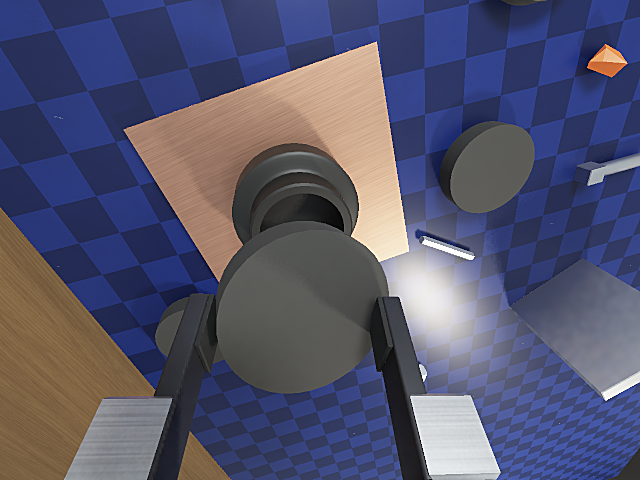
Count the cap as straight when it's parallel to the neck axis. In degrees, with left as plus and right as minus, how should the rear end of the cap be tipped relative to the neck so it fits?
+11°
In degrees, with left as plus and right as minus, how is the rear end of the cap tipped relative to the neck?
-11°
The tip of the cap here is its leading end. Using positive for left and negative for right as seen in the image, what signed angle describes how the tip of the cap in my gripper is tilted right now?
11°
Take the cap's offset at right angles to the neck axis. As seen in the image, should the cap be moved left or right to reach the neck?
Right
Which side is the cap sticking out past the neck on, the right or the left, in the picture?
left
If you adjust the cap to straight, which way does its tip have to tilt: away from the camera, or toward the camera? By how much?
Toward the camera, 12 degrees
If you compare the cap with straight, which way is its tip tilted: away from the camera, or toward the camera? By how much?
Away from the camera, 12 degrees
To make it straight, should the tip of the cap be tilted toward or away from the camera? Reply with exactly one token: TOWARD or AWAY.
TOWARD
